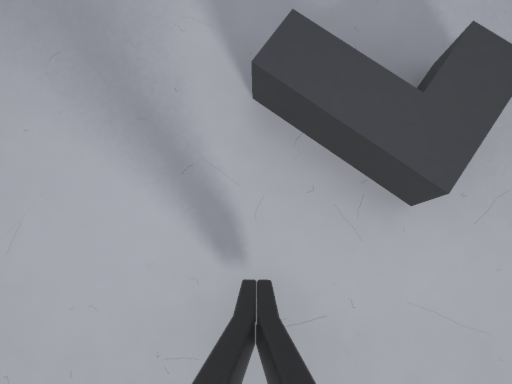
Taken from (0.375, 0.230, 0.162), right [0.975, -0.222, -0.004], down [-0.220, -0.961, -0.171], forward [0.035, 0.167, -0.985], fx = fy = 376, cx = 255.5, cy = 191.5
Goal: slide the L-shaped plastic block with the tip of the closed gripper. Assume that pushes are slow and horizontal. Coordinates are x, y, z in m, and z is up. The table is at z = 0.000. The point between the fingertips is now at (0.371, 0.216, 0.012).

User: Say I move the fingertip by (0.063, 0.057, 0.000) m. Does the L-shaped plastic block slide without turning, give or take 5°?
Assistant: Yes

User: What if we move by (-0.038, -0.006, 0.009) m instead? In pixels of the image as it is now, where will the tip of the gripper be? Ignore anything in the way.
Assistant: (155, 338)

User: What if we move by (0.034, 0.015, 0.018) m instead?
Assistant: (341, 235)

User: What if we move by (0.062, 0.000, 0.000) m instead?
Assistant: (410, 258)

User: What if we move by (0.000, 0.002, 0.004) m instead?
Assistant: (255, 288)
